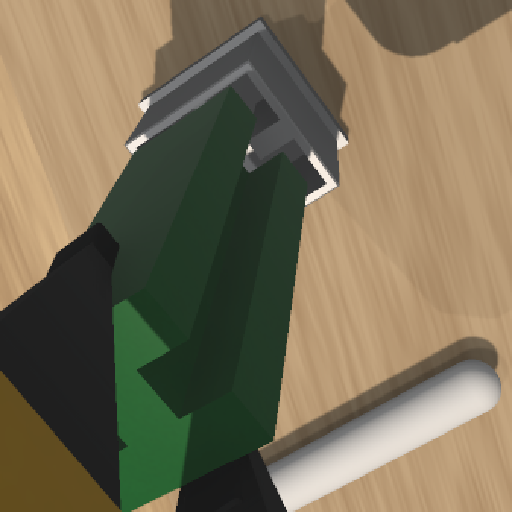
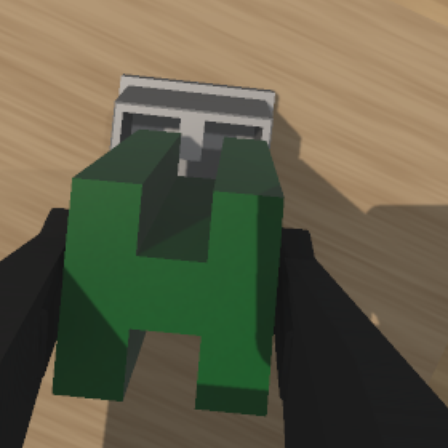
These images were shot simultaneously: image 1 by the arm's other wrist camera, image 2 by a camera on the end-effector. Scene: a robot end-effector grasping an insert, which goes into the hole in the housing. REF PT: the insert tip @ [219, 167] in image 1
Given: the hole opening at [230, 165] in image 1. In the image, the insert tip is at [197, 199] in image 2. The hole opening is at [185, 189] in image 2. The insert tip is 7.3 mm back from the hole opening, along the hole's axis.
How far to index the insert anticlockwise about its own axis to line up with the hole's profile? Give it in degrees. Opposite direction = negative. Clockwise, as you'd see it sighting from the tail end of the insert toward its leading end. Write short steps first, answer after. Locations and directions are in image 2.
Across its leading end, its midline runs from [133, 193] to [261, 205]
Matched to the hole, that would run from [133, 191] to [261, 206]
So it's rolled about 1° anticlockwise
Answer: -1

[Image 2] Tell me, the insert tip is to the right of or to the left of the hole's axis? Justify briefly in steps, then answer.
Leading end at [197, 199], hole at [185, 189]
Gap along the axis ≈ 7.3 mm
Pushed straight in, it lands at [197, 191]
Its miss has a component of 12.6 px to the right
Scale that way ≈ 4.85 px/mm
Offset = 12.6 / 4.85 = 2.6 mm
Answer: Right

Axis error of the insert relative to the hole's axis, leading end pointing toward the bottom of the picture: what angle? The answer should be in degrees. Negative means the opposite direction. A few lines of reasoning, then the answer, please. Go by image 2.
Leading end at [197, 199]
50 mm back along its center line: [181, 253]
If it were straight, that would be at [189, 281]
The difference has a component of 27.7 px toward the top of the picture
At about 6.9 px/mm, that's 27.7 / 6.9 = 4.0 mm
Its tail end leans asin(4.0 / 50) = 5° that way, so its leading end points toward the bottom of the picture
Answer: 5

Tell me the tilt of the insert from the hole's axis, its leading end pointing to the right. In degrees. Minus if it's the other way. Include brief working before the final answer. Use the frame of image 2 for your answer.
Leading end at [197, 199]
50 mm back along its center line: [181, 253]
If it were straight, that would be at [189, 281]
The difference has a component of 8.6 px to the left
At about 6.94 px/mm, that's 8.6 / 6.94 = 1.2 mm
Its tail end leans asin(1.2 / 50) = 1° that way, so its leading end points to the right
Answer: 1
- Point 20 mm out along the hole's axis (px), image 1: [220, 202]
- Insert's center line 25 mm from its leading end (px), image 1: [198, 225]
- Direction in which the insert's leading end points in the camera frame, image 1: [0.19, -0.34, 0.92]
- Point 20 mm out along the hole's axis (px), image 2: [181, 213]
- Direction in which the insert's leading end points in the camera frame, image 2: [0.03, 0.06, 1.00]
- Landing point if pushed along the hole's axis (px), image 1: [223, 155]
